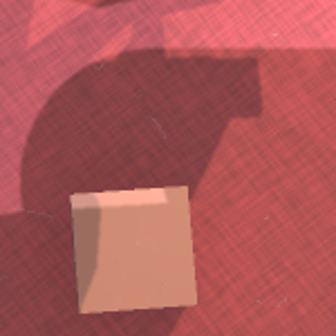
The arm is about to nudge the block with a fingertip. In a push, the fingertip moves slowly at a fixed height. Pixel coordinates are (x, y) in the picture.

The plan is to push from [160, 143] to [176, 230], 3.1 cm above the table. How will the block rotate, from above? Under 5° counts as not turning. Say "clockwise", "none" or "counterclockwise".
clockwise
